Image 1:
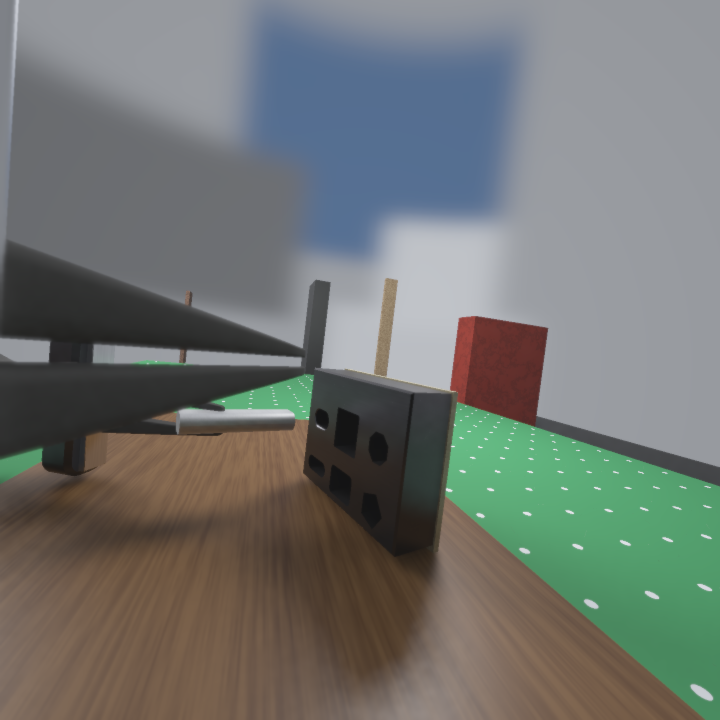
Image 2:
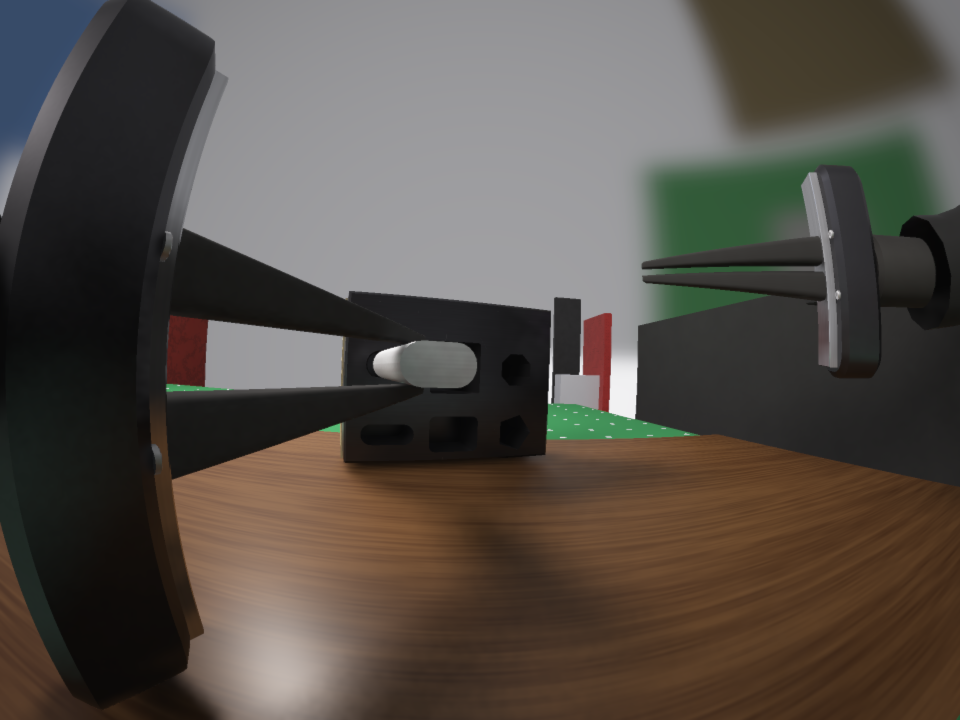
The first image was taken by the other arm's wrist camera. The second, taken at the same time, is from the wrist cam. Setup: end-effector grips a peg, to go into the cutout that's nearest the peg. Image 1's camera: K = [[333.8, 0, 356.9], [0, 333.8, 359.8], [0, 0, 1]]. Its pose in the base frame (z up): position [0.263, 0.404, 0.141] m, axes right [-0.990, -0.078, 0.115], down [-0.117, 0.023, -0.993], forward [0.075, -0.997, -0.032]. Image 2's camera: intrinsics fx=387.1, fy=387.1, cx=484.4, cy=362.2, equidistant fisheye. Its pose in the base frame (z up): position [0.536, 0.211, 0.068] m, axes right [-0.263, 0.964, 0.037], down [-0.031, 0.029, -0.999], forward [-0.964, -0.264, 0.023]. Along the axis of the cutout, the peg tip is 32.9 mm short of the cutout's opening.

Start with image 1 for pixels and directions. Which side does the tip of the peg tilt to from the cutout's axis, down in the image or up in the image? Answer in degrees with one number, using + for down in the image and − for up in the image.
0.0

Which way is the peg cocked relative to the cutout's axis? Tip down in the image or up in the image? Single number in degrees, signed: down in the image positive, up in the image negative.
0.0

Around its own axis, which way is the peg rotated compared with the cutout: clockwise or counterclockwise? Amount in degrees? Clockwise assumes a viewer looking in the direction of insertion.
0.0°

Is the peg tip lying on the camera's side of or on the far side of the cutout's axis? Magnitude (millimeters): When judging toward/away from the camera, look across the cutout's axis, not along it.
camera's side, 0.1 mm

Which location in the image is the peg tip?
(289, 419)

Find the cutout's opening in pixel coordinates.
(321, 419)

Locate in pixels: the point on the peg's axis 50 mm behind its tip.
(232, 420)

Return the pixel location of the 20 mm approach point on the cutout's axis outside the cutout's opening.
(302, 419)

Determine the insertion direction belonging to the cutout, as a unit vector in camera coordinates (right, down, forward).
[0.83, 0.08, 0.55]

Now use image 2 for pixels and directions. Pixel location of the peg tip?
(397, 364)

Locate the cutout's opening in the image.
(389, 365)

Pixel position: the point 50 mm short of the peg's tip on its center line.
(415, 364)

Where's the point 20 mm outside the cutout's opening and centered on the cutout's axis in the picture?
(393, 365)

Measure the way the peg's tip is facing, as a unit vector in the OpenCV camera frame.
[-0.38, 0.01, 0.93]

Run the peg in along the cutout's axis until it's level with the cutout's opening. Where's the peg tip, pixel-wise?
(389, 365)

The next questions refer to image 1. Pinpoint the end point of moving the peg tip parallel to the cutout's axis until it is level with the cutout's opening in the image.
(321, 419)
